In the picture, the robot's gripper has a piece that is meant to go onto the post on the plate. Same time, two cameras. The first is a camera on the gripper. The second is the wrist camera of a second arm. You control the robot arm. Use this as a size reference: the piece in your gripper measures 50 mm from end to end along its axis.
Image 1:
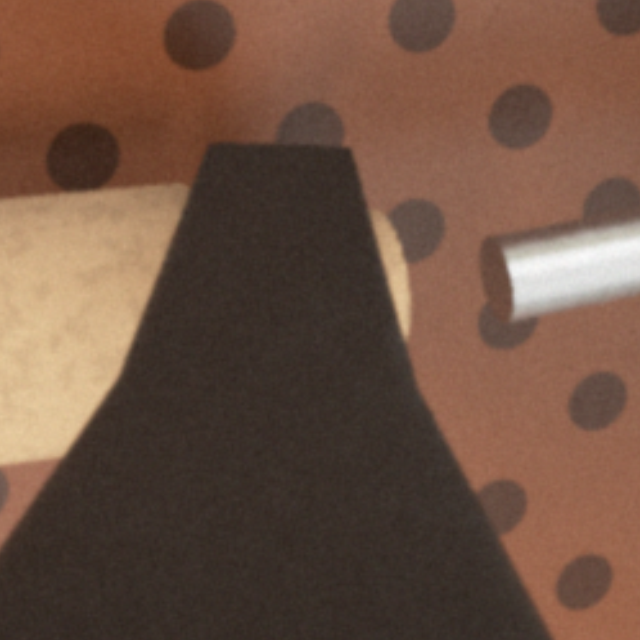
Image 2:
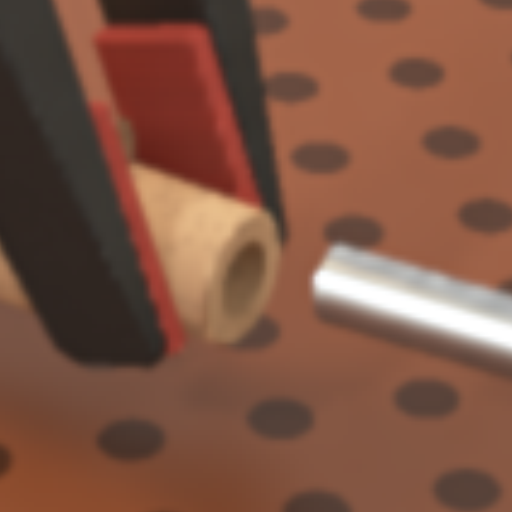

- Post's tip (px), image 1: x=496, y=279
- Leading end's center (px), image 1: x=383, y=286
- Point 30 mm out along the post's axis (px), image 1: x=121, y=355
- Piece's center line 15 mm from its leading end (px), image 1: x=197, y=308
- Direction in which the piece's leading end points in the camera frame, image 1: [0.95, -0.06, 0.31]
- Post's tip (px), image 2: x=331, y=283
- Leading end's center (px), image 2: x=243, y=279
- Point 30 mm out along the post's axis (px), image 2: x=27, y=190
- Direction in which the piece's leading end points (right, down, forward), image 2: [0.88, 0.38, -0.30]
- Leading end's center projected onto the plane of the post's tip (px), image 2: x=331, y=306
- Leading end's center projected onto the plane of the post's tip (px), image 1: x=484, y=266
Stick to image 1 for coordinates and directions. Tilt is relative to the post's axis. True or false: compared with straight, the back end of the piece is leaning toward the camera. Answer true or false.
true
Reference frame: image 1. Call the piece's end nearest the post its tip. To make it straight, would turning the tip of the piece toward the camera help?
Yes
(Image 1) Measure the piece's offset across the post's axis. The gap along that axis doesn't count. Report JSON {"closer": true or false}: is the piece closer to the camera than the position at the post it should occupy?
{"closer": false}
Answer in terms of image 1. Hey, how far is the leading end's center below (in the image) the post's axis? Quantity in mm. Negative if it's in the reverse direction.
-1.2
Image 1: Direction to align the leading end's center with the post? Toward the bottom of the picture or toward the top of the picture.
Down
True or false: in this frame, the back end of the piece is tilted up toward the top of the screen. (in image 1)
True
